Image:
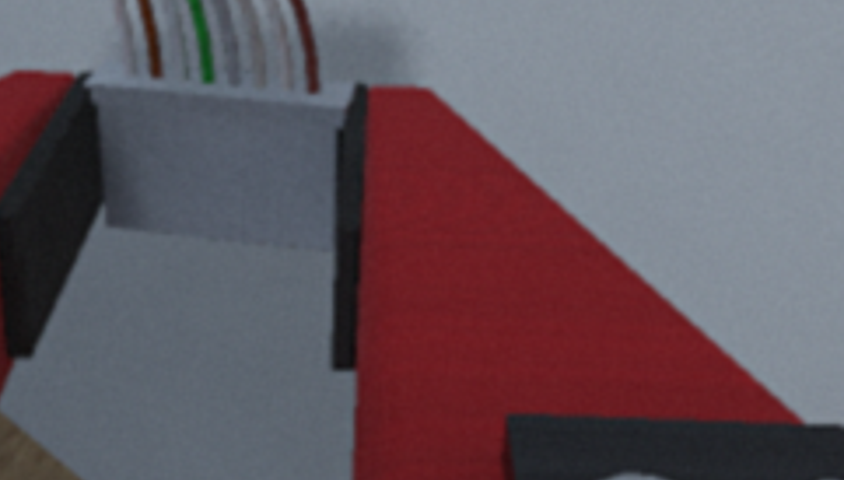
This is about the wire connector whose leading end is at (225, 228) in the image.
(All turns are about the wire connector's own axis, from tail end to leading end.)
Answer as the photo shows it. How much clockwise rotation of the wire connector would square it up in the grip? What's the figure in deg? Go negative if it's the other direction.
-8
